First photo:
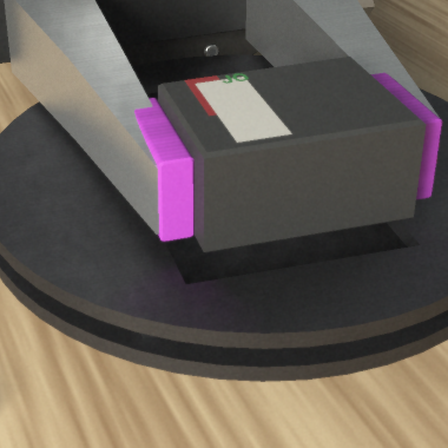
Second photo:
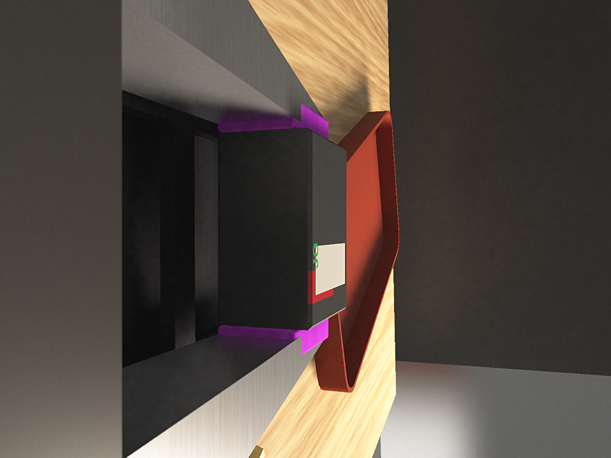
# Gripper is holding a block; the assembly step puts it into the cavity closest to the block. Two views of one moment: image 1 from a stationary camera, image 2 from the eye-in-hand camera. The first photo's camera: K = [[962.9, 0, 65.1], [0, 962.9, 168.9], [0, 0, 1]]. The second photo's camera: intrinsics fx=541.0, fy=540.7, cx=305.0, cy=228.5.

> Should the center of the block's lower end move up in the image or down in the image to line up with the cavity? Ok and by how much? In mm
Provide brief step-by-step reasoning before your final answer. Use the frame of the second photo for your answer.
Leading end at (245, 229), cavity at (231, 236)
Gap along the axis ≈ 4.8 mm
Pushed straight in, it lands at (231, 229)
Its miss has a component of 7.4 px up in the image
Scale that way ≈ 3.41 px/mm
Offset = 7.4 / 3.41 = 2.2 mm
Answer: down, 2.2 mm
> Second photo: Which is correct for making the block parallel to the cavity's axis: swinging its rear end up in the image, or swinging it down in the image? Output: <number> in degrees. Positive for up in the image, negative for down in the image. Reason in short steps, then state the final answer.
Leading end at (245, 229)
20 mm back along its center line: (311, 229)
If it were straight, that would be at (311, 228)
The difference has a component of 0.3 px down in the image
At about 3.59 px/mm, that's 0.3 / 3.59 = 0.1 mm
Its rear end leans asin(0.1 / 20) = 0° that way
Answer: 0
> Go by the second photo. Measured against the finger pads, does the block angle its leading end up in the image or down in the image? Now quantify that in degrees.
0 degrees
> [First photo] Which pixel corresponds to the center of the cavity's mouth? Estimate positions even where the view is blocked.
(270, 214)
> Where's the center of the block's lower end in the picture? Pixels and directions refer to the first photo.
(279, 195)
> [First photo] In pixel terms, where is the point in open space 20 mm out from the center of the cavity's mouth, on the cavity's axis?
(274, 142)
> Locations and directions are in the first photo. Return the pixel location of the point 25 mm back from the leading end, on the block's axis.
(284, 102)
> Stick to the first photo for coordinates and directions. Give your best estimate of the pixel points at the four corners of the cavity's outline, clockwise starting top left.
(138, 187), (341, 156), (420, 245), (185, 284)
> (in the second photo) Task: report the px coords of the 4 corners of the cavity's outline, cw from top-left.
(194, 129), (259, 152), (260, 319), (195, 345)
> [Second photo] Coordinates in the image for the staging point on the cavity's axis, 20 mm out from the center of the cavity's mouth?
(296, 236)
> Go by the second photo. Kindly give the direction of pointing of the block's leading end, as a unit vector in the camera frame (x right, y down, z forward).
[-0.95, 0.00, 0.31]
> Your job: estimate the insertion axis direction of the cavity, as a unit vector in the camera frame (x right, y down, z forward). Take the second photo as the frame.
[-0.95, 0.00, 0.31]
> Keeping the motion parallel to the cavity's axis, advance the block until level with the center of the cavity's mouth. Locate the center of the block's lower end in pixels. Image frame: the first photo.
(278, 212)
